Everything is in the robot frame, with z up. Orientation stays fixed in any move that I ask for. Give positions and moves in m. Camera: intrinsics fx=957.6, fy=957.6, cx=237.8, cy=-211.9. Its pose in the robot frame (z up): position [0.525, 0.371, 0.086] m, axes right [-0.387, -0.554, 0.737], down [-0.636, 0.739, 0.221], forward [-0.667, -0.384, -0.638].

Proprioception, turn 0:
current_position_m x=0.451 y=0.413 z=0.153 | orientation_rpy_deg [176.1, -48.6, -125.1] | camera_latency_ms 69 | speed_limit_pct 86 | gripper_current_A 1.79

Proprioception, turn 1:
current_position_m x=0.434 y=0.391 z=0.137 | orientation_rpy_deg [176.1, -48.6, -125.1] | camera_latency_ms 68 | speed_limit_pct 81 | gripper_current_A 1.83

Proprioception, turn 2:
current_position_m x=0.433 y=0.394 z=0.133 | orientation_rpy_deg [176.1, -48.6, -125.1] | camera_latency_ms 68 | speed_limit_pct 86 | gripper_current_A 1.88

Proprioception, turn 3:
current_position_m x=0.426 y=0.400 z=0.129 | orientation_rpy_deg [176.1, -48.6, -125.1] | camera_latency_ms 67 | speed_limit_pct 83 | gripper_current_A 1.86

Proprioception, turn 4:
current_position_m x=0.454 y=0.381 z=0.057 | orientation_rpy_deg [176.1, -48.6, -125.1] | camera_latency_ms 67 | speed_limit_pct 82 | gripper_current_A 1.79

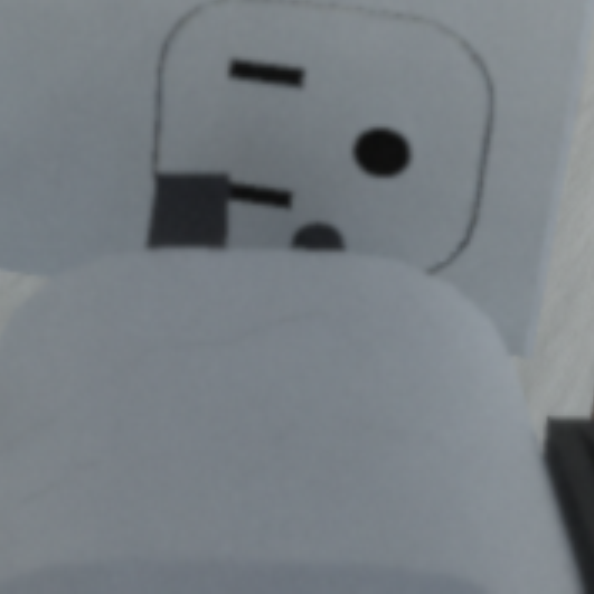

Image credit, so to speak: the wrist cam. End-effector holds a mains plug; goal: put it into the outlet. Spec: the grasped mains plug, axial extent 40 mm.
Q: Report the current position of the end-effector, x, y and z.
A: x=0.454 y=0.381 z=0.057
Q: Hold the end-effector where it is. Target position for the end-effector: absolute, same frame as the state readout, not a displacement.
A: x=0.454 y=0.381 z=0.057
